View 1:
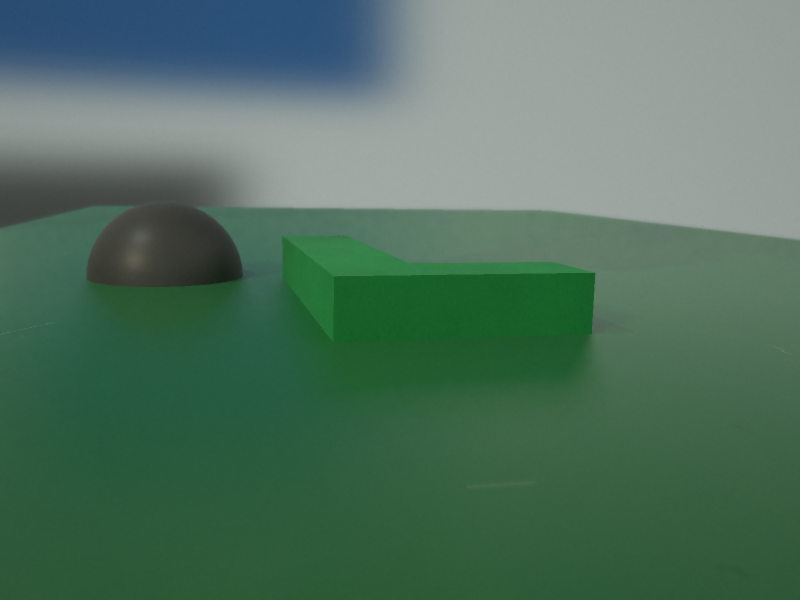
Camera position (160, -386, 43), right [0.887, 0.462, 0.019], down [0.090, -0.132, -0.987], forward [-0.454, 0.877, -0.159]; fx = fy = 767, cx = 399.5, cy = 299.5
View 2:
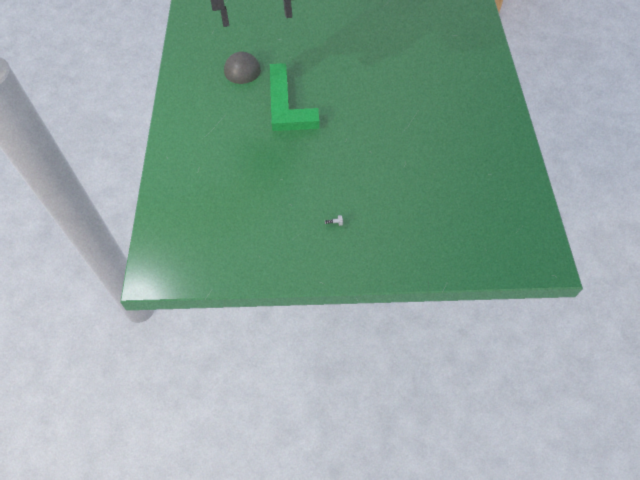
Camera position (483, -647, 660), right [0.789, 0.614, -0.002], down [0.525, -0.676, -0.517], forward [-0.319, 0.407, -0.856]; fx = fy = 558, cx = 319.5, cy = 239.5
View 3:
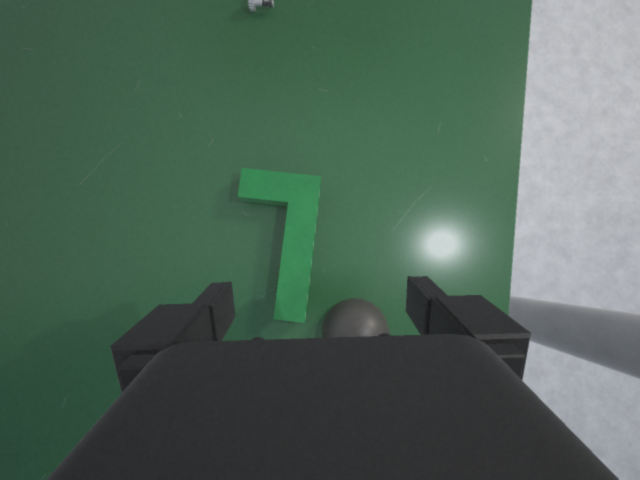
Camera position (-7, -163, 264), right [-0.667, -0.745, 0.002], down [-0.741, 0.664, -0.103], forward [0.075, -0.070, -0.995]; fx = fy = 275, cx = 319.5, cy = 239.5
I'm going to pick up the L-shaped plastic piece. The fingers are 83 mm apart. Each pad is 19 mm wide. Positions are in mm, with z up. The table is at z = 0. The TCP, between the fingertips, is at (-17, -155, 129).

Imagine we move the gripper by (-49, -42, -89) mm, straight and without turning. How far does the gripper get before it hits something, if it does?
All the way

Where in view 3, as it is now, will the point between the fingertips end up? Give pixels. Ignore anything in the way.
(399, 295)

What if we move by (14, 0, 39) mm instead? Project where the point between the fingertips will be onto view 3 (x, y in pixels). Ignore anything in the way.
(293, 276)

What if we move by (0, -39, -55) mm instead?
(362, 249)

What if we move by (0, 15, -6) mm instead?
(298, 315)

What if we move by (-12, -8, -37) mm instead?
(342, 296)

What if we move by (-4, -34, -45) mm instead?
(362, 258)

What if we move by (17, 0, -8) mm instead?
(298, 269)

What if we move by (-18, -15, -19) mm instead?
(361, 299)
